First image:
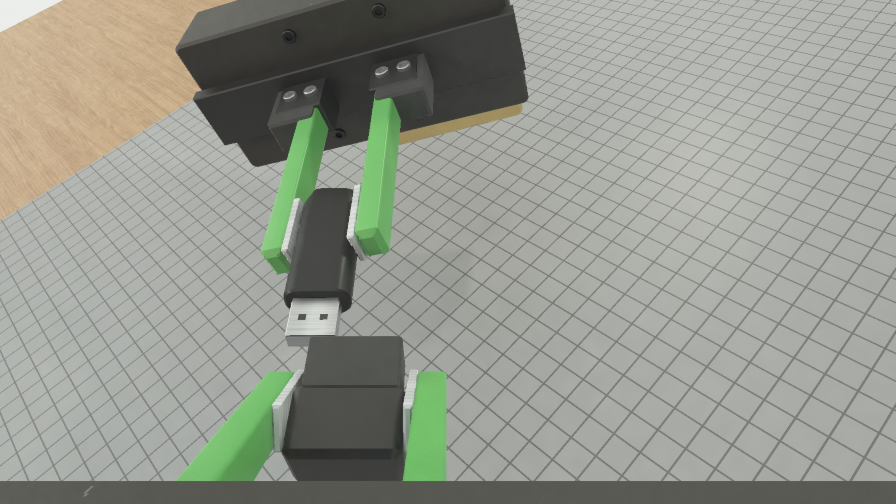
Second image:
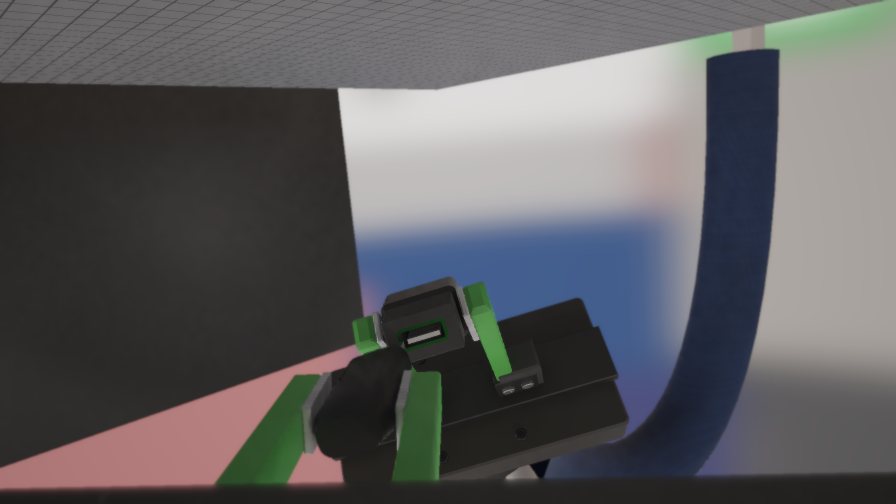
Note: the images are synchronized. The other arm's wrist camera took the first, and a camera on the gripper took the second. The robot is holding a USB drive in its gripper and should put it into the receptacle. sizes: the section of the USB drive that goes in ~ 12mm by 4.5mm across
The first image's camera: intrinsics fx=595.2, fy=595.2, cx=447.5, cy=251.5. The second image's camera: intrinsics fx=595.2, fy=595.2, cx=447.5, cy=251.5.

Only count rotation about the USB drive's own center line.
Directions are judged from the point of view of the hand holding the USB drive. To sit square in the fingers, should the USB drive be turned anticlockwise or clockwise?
clockwise

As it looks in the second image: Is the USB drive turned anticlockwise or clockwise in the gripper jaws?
anticlockwise

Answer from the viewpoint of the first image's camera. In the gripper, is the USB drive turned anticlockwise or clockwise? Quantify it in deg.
clockwise, 17 degrees
